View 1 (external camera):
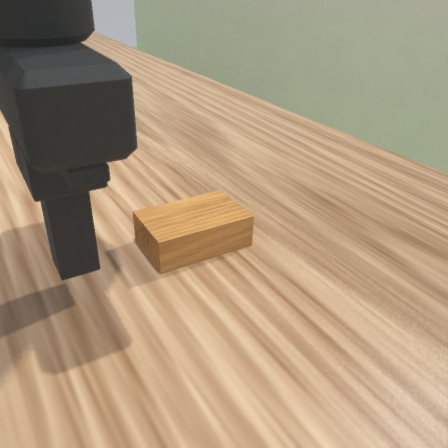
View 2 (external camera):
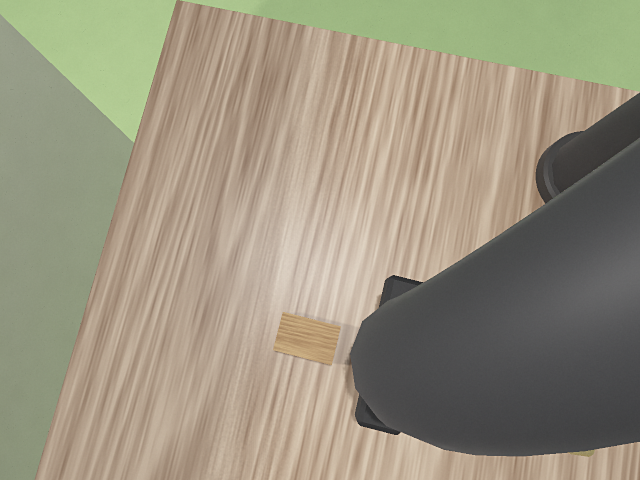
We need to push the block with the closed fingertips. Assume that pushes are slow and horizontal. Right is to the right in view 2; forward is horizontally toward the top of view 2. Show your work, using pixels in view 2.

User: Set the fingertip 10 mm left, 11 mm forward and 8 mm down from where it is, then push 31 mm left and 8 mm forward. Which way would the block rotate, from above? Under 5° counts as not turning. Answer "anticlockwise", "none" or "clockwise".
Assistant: Center of mass: (307, 337)
Path: (366, 333) to (333, 324)
Looking along the push, its line passes 18 mm right of the center of mass.
Pushing on the right turns it counterclockwise.
Answer: anticlockwise
